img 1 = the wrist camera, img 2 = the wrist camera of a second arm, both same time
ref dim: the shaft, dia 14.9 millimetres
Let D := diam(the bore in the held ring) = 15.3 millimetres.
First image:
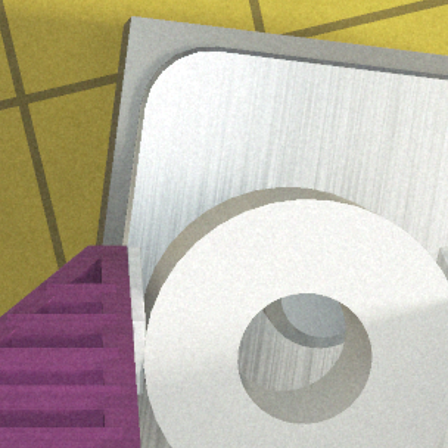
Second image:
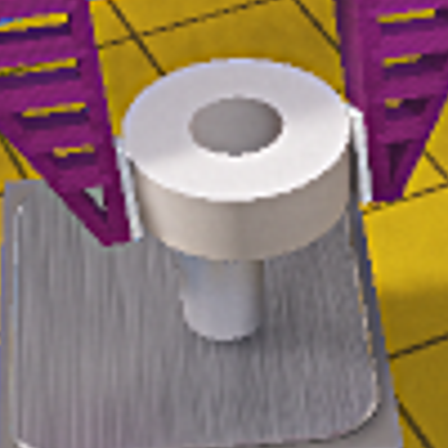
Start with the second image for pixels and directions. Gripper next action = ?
Move the held ring 4.8 mm to the left and 4.6 mm toward the viewer. Then push it straight on.
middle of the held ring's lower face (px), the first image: (284, 331)
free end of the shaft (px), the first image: (323, 295)
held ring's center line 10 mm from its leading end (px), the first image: (300, 353)
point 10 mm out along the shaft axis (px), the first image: (342, 314)
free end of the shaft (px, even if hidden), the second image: (216, 220)
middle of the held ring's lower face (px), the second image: (241, 189)
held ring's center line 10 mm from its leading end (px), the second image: (237, 138)
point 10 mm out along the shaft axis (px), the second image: (210, 171)
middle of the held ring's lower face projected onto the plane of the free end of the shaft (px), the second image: (242, 200)
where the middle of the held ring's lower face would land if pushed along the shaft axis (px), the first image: (281, 326)
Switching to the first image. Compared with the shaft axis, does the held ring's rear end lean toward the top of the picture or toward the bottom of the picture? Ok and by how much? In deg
0°
